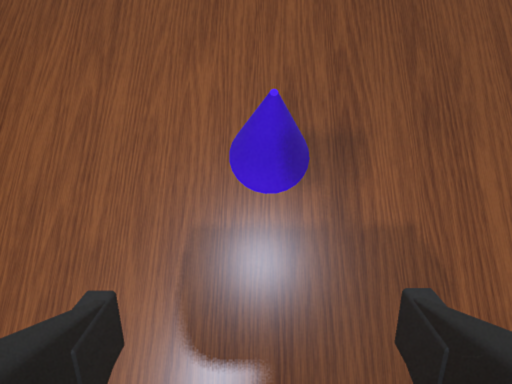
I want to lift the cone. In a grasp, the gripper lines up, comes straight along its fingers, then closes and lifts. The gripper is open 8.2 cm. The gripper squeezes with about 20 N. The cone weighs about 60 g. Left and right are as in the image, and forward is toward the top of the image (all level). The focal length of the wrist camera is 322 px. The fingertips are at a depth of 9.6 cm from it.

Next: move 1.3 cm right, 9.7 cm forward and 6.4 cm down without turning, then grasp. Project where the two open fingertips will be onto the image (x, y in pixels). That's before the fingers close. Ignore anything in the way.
[209, 129] and [351, 127]

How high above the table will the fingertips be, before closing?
4.2 cm

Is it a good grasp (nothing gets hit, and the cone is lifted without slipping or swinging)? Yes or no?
Yes
